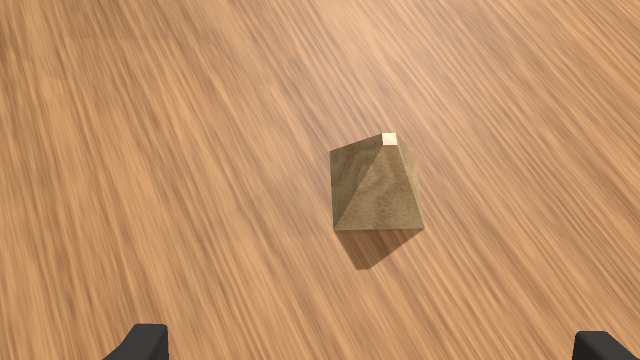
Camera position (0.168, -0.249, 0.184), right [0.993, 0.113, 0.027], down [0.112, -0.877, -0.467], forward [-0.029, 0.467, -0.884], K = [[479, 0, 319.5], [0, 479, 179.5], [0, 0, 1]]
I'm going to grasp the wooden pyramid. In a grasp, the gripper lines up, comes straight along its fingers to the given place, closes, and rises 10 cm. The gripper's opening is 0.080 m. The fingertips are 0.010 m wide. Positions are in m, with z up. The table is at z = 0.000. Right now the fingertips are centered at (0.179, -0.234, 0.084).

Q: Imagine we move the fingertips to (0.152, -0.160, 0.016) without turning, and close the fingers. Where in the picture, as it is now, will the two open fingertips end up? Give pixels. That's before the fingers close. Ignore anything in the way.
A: (191, 173) and (393, 177)

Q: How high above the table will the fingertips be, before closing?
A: 0.016 m

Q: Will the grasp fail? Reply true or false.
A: true

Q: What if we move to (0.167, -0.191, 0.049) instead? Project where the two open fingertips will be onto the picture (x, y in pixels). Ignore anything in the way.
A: (194, 214) and (456, 220)

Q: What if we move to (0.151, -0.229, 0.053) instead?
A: (98, 334) and (403, 339)

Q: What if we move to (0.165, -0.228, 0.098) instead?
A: (81, 295) and (525, 302)
